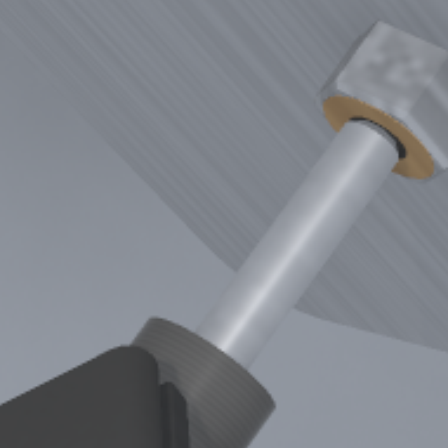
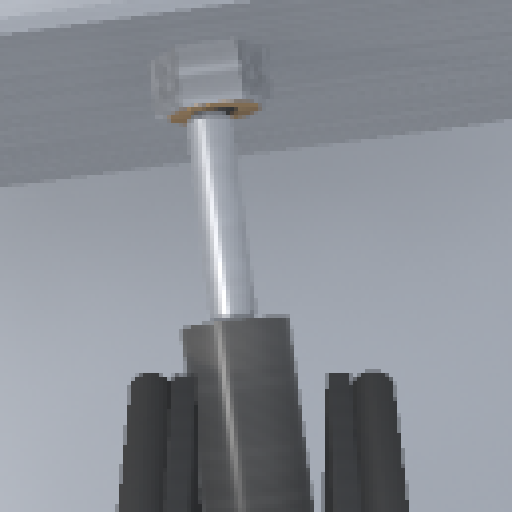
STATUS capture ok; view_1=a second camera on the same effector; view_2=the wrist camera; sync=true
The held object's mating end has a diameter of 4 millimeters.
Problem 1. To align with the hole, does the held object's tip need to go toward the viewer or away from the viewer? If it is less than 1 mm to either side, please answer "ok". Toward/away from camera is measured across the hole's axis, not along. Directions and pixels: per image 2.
ok

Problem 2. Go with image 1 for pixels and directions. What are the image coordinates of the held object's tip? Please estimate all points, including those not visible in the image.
[376, 134]

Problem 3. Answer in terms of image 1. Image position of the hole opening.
[378, 137]

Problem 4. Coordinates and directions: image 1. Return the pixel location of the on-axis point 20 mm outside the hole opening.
[198, 393]

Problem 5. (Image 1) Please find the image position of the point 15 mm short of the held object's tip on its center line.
[239, 325]

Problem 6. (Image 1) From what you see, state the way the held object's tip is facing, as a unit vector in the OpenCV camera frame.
[0.59, -0.79, 0.17]

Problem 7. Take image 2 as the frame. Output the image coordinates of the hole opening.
[214, 112]

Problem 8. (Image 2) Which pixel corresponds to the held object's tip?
[208, 114]

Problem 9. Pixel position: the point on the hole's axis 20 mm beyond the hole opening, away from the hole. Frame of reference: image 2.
[243, 343]

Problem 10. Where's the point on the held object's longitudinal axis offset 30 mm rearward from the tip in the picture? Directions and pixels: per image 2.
[252, 462]

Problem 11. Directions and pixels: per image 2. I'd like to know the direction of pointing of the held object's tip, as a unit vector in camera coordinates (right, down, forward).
[-0.12, -0.99, 0.04]

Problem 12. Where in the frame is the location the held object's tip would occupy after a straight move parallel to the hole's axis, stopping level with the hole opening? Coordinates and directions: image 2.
[207, 112]

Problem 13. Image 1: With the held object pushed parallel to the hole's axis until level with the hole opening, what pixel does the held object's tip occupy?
[378, 132]
